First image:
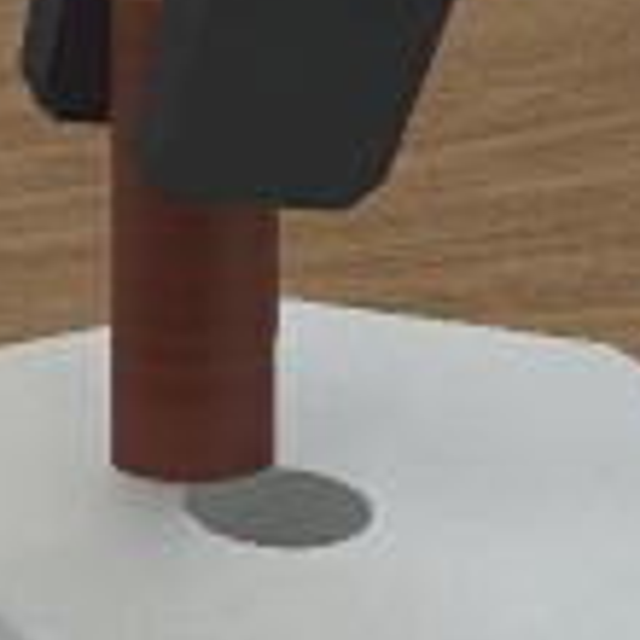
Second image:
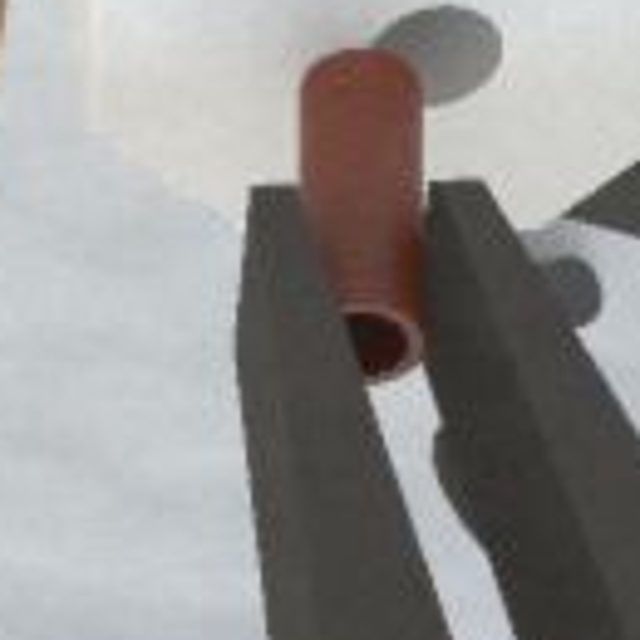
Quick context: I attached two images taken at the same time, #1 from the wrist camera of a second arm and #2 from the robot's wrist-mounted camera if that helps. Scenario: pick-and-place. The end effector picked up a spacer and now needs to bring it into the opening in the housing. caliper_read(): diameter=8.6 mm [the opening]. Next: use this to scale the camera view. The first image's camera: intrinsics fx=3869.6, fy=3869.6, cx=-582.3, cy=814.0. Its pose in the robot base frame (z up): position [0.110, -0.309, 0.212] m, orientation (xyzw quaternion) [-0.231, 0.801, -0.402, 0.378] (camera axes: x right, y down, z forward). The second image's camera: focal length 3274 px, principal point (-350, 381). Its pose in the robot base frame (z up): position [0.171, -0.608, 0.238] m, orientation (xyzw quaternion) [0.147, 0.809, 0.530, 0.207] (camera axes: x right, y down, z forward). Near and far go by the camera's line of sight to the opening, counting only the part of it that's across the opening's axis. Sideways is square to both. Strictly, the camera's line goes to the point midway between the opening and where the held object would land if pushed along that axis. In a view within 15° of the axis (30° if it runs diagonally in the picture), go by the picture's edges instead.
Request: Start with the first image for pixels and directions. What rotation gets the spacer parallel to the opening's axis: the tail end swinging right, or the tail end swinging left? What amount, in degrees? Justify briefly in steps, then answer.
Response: Leading end at (192, 459)
10 mm back along its center line: (194, 250)
If it were straight, that would be at (211, 260)
The difference has a component of 19.0 px left
At about 22.17 px/mm, that's 19.0 / 22.17 = 0.9 mm
Its tail end leans asin(0.9 / 10) = 5° that way, so its leading end points right
Answer: 5° right
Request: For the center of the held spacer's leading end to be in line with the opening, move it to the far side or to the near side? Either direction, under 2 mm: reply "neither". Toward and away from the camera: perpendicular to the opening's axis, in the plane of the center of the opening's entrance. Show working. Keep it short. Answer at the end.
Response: The first image: leading end at (192, 459), opening at (278, 506)
The second image: leading end at (360, 93), opening at (433, 57)
Let g be the gap along the axis, d the offset away from the first image's camera, and s the offset to the right in the first image
s ≈ -4.2 mm
In the first image it looks 1.9 mm out along the axis: 0.9 g + 0.43 d + 0.01 s = 1.9
In the second image it looks 0.9 mm out along the axis: 0.69 g - 0.56 d - 0.45 s = 0.9
Solving: g = 0.8 mm, d = 2.8 mm
Answer: near side
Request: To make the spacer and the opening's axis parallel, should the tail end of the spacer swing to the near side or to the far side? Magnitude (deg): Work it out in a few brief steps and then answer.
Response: Leading end at (192, 459)
10 mm back along its center line: (194, 250)
If it were straight, that would be at (211, 260)
The difference has a component of 11.9 px to the far side
At about 8.35 px/mm, that's 11.9 / 8.35 = 1.4 mm
Its tail end leans asin(1.4 / 10) = 8° that way, so its leading end points to the near side
Answer: 8° to the near side
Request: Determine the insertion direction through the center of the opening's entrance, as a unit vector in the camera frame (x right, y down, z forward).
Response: [0.01, 0.86, 0.51]
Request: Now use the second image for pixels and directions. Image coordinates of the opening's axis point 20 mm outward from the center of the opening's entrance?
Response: (496, 282)
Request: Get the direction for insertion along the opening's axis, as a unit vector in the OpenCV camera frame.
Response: [-0.02, -0.73, 0.68]
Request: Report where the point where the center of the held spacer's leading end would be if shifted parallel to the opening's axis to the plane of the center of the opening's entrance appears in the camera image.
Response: (357, 84)
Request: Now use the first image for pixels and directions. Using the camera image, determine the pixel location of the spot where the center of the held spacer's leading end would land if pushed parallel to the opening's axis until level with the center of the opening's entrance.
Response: (190, 474)
